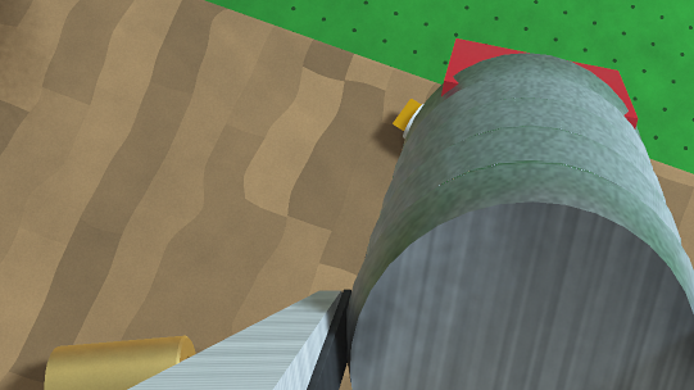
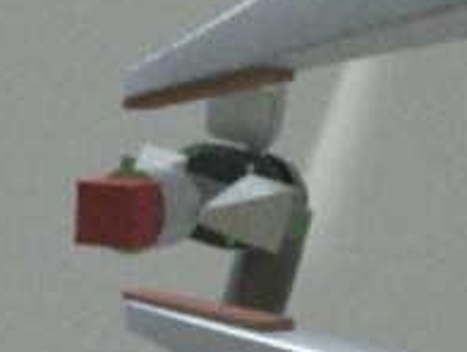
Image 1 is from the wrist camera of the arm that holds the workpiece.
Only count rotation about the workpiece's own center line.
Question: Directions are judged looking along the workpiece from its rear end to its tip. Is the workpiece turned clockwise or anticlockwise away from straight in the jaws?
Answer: clockwise
